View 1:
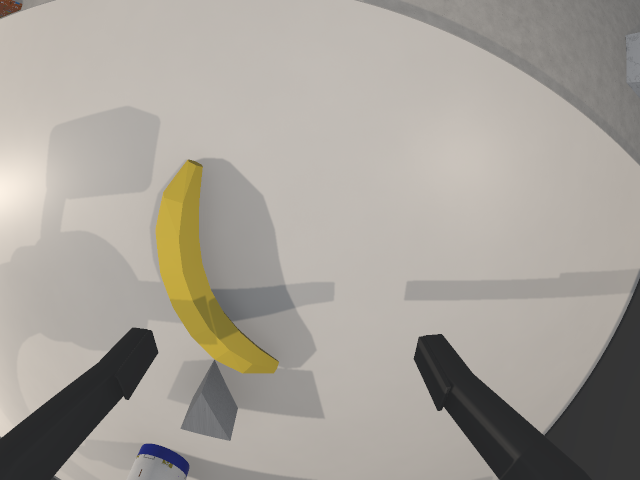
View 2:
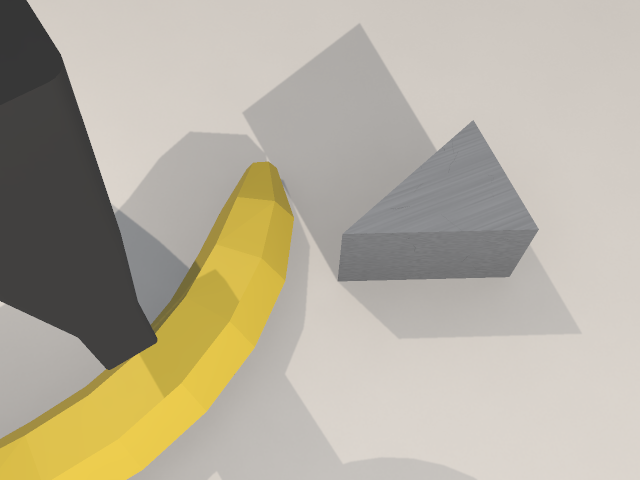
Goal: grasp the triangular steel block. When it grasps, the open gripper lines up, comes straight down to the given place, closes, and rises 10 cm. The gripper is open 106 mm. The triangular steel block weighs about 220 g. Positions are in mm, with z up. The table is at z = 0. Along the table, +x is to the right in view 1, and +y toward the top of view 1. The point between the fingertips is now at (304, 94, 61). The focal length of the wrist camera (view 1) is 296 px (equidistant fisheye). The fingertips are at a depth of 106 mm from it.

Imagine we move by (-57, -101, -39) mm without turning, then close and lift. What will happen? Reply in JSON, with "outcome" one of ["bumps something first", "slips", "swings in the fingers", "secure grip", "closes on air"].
{"outcome": "secure grip"}

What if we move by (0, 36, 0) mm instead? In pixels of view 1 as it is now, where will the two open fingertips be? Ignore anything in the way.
(134, 259) and (429, 263)

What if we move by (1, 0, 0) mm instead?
(157, 341) and (417, 347)

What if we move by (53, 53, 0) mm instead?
(273, 210) and (546, 219)

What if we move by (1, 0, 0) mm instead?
(156, 341) and (416, 347)

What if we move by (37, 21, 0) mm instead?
(231, 300) and (503, 294)

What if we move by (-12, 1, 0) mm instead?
(131, 335) and (387, 347)

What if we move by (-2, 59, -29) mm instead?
(158, 186) and (404, 186)
